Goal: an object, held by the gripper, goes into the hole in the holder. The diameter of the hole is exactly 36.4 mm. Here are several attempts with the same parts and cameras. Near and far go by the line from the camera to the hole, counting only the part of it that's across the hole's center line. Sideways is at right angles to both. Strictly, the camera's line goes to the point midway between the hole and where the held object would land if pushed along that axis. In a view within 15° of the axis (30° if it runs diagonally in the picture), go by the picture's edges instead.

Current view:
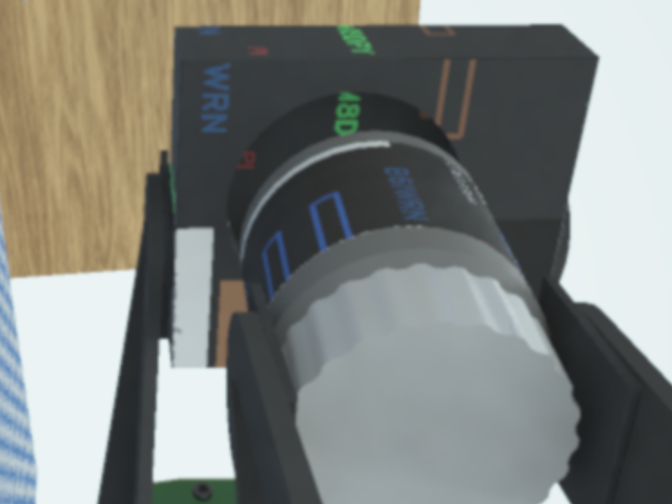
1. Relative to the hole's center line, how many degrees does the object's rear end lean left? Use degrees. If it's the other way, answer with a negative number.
+2.6
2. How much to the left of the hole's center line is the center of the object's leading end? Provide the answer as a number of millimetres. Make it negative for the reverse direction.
-0.2
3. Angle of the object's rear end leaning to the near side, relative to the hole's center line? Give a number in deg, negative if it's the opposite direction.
-0.7

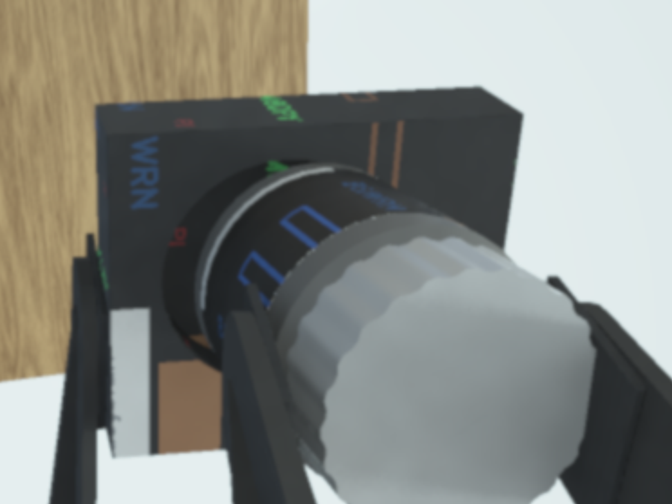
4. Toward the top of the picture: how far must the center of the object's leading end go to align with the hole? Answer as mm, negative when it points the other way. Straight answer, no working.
-0.7
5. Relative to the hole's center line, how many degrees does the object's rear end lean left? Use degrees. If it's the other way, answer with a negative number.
-5.3
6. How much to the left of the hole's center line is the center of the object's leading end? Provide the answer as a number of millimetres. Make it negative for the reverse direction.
-3.1
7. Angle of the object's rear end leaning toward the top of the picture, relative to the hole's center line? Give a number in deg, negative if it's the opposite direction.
+5.1
